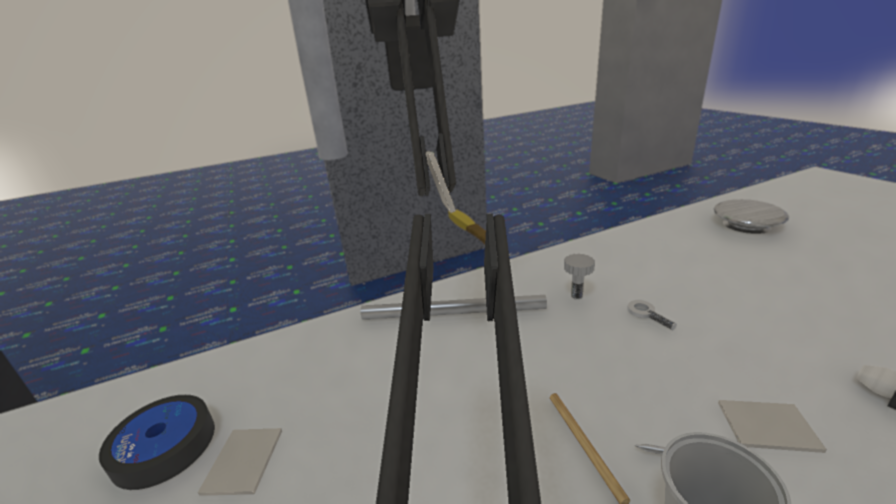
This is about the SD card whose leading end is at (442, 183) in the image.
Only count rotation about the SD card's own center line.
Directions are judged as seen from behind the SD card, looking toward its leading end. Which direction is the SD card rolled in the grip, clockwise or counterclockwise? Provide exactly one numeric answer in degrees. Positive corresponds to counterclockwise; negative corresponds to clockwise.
-15

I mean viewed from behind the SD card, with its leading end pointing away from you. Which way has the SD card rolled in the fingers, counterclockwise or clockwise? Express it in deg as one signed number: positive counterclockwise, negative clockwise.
-15

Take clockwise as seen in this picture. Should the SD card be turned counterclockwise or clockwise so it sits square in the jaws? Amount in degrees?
15° clockwise
